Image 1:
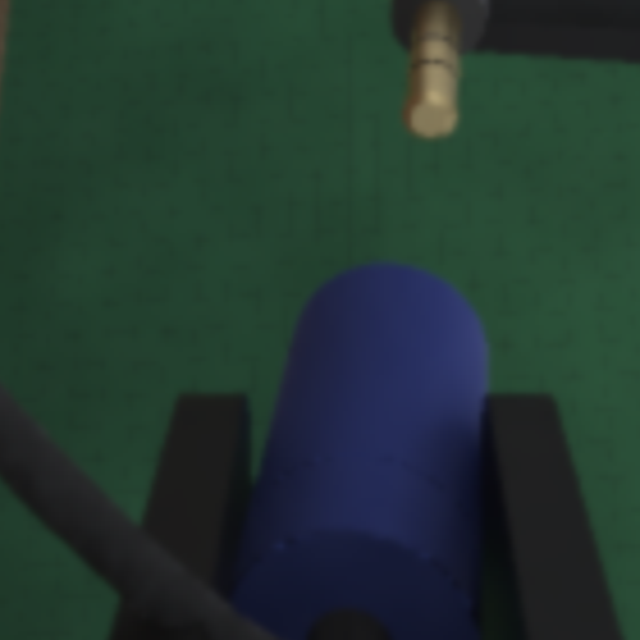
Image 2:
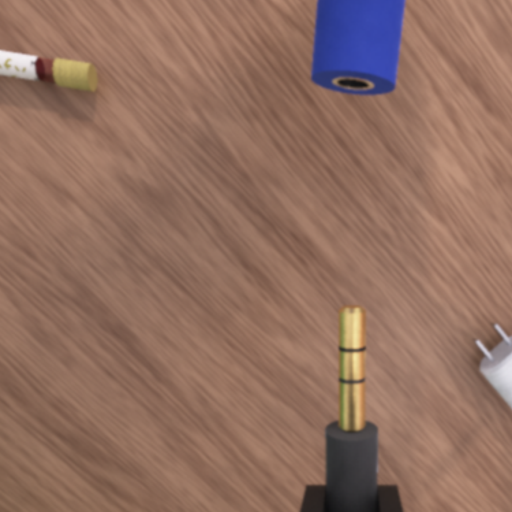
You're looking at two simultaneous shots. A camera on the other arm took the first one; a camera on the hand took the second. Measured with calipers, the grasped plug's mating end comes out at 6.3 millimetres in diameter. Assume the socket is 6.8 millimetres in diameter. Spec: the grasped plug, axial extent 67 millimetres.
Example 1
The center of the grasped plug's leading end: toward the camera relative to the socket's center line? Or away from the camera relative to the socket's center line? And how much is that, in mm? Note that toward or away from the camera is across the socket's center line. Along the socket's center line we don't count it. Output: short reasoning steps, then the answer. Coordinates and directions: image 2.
Image 2: leading end at (352, 306), socket at (353, 83)
Image 1: leading end at (429, 119), socket at (388, 353)
Let g be the gap along the axis, d the offset away from image 2's camera, and s the offset to the right in image 2
s ≈ 4.7 mm
In image 2 it looks 45.1 mm out along the axis: 0.97 g + 0.24 d - 0.01 s = 45.1
In image 1 it looks 1.1 mm across the axis (right is positive): -0.99 d - 0.12 s = 1.1
Solving: g = 47.0 mm, d = -1.7 mm
=> Toward, 1.7 mm
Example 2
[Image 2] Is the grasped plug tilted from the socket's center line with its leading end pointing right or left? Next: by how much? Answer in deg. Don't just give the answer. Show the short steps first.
Leading end at (352, 306)
50 mm back along its center line: (351, 503)
If it were straight, that would be at (331, 502)
The difference has a component of 20.5 px right
At about 3.97 px/mm, that's 20.5 / 3.97 = 5.2 mm
Its back end leans asin(5.2 / 50) = 6° that way, so its leading end points left
=> Left, 6°
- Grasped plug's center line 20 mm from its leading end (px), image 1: (435, 49)
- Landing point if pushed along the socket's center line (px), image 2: (375, 83)
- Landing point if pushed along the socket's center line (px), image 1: (407, 306)
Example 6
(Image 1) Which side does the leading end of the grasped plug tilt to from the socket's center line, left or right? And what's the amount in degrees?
Right, 1°
